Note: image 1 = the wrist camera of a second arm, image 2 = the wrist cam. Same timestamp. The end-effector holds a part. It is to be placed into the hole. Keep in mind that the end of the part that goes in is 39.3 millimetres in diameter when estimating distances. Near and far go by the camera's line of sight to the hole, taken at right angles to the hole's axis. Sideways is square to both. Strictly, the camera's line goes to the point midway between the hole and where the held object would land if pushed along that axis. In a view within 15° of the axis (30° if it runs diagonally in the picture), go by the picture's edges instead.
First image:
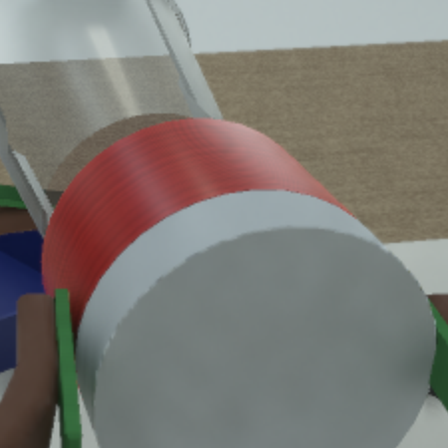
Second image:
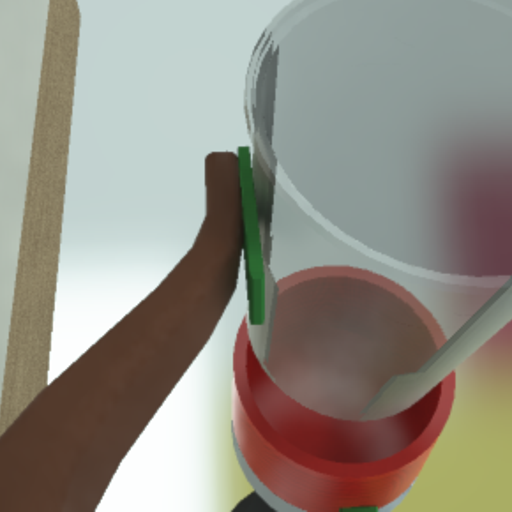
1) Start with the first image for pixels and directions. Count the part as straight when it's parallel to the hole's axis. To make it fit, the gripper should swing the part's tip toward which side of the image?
Right

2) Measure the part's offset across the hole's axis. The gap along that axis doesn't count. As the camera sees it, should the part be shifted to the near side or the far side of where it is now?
the near side

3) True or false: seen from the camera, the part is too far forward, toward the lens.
False

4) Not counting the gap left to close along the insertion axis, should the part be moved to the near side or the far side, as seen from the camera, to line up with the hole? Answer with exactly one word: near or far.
near

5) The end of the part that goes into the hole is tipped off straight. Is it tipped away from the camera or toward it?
away

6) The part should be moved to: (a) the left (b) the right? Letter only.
b

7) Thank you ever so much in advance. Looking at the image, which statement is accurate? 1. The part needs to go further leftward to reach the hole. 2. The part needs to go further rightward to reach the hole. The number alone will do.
2
